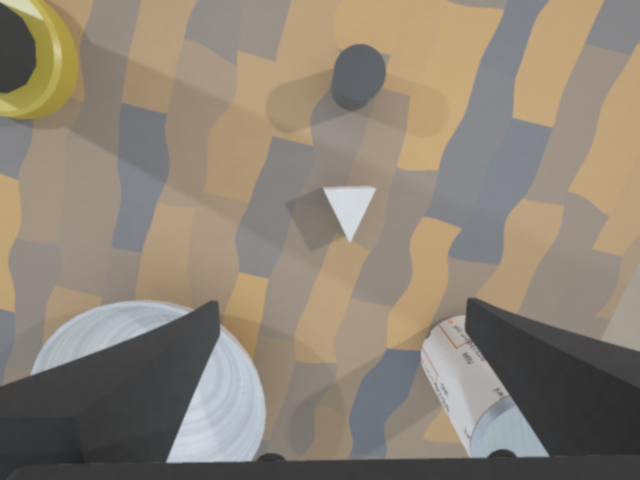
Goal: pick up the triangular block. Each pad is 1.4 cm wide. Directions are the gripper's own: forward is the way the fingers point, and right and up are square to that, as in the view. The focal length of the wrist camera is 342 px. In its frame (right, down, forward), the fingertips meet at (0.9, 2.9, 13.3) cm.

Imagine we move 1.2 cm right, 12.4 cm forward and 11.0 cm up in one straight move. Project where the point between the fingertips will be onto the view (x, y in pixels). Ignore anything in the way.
(348, 84)

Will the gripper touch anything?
No.
